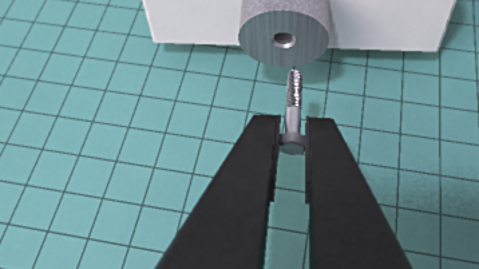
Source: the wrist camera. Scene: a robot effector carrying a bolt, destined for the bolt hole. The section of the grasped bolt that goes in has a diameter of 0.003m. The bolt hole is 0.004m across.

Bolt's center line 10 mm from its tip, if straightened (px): (293, 117)
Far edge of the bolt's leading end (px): (294, 77)
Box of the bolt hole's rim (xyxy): [273, 34, 293, 46]
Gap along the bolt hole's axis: 8.5 mm
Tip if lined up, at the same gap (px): (281, 74)

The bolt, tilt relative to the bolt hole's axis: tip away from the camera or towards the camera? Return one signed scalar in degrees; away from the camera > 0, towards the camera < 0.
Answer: 0
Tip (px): (295, 73)
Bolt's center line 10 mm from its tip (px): (293, 117)
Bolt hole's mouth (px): (283, 40)
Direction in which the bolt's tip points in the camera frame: [0.07, -0.79, 0.61]
